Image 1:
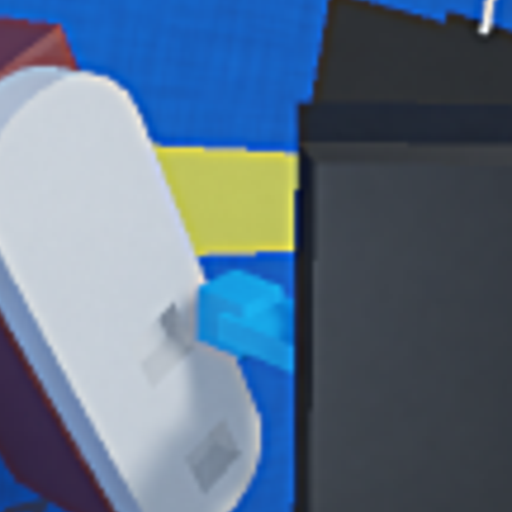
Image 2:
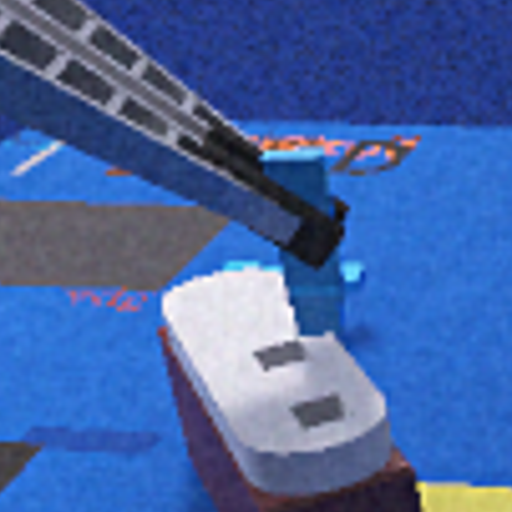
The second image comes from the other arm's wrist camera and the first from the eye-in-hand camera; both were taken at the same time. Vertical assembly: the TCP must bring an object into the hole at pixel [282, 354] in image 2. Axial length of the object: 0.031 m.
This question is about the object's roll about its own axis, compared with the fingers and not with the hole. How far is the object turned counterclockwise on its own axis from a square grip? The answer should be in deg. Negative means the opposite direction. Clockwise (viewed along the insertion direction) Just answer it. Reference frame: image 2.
0
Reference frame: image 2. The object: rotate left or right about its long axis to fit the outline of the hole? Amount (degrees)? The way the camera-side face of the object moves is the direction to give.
right, 23°
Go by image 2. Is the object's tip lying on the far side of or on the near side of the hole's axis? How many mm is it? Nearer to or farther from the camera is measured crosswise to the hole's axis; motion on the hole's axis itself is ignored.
far side, 3 mm
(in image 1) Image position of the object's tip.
[214, 303]
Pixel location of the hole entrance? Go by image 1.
[162, 345]
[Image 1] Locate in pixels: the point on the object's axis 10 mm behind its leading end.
[275, 328]
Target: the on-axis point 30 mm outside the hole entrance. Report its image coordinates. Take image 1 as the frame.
[354, 425]
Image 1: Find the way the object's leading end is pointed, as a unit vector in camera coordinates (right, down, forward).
[-0.77, -0.33, 0.55]
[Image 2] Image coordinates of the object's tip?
[321, 325]
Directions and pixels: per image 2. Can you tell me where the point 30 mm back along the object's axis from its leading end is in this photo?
[294, 159]
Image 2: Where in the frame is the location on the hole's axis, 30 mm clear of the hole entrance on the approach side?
[248, 186]
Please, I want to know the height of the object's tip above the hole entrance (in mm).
3 mm
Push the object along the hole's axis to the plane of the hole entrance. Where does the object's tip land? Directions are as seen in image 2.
[324, 339]
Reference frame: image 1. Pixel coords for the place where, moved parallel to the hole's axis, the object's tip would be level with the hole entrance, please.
[198, 297]
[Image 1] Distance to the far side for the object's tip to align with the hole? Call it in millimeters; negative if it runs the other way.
-3
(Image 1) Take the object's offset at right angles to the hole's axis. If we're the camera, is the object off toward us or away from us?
away from us
